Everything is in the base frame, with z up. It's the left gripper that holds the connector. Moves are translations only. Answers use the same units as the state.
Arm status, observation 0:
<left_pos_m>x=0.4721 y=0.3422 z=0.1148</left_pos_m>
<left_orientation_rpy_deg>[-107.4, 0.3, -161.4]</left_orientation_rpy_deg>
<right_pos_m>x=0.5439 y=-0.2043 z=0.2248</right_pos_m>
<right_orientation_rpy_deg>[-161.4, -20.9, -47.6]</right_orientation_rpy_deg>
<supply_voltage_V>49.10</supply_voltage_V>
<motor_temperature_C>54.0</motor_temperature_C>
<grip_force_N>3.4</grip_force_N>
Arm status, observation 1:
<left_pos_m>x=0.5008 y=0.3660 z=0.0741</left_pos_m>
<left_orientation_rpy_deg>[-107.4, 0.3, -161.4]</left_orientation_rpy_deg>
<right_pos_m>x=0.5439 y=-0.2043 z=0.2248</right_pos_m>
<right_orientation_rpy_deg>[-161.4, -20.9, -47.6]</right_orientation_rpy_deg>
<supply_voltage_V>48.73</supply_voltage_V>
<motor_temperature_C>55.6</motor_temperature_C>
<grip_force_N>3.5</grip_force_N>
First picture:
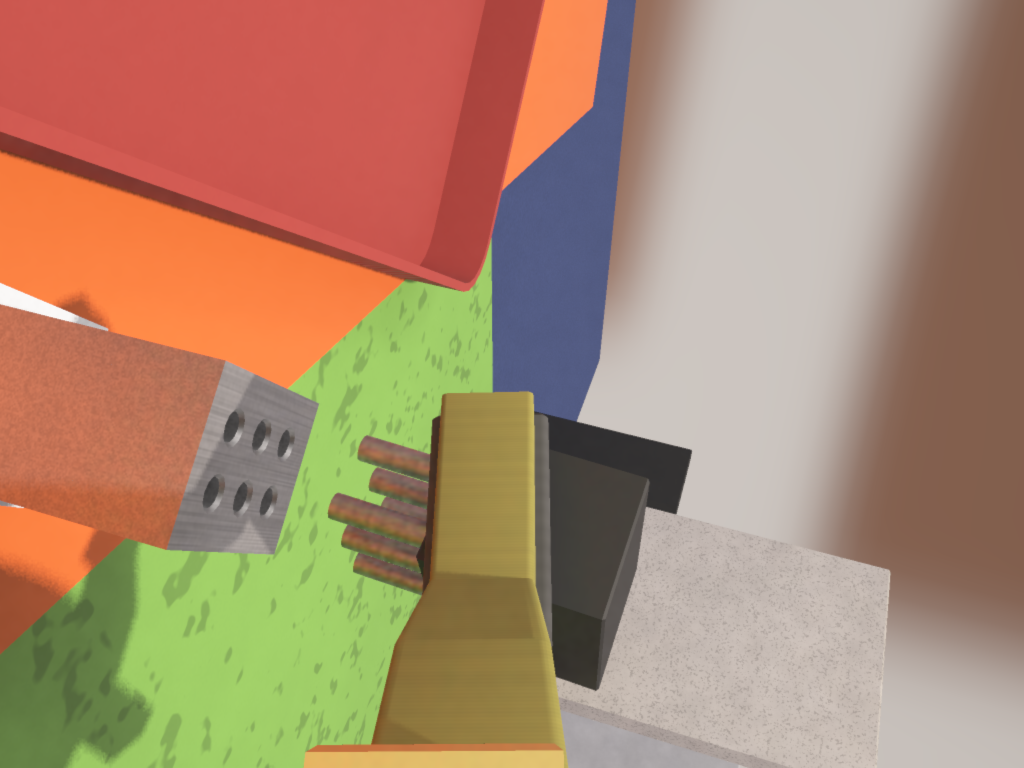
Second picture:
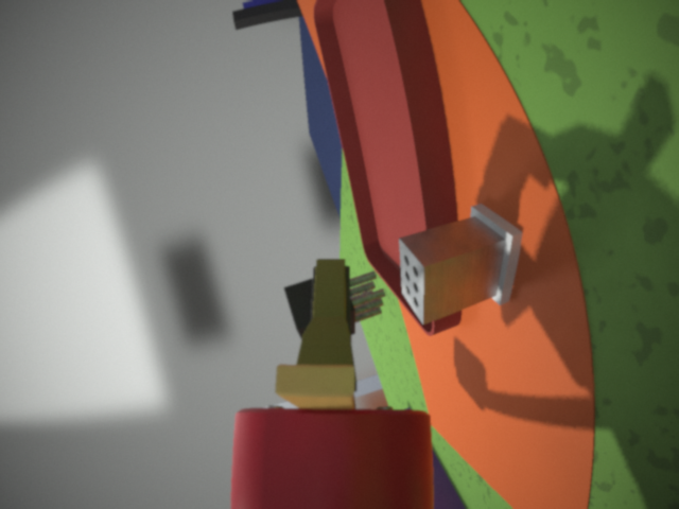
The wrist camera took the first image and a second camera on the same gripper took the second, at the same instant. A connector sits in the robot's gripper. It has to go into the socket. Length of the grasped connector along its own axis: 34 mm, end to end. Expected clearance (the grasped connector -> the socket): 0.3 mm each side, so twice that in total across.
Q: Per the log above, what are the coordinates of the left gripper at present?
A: x=0.5008 y=0.3660 z=0.0741
